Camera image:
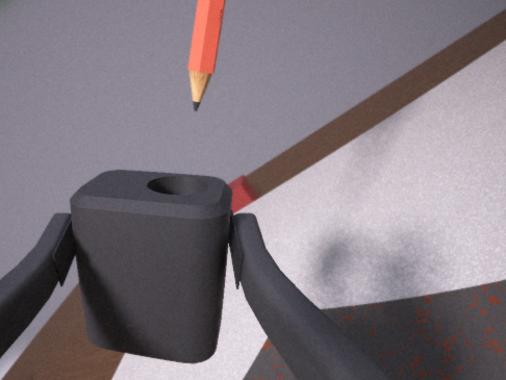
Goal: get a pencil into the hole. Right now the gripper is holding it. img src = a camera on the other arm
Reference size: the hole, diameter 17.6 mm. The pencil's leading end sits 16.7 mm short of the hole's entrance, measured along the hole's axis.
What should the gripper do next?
Tilt the pencil's rear end 6.3° to the left and 6.6° away from the viewer, pivoting on its leading end. Move the pencil 5 mm to the left and 43 mm toward the viewer. Then slide it straight in.
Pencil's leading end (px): (195, 110)
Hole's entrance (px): (177, 184)
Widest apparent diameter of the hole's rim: 62 px
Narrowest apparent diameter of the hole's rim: 19 px
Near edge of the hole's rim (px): (176, 194)
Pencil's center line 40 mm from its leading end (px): (210, 8)
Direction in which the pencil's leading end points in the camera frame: [-0.13, 0.87, 0.47]
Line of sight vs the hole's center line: 72.5°
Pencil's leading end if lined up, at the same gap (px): (179, 126)
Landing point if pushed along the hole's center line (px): (194, 152)
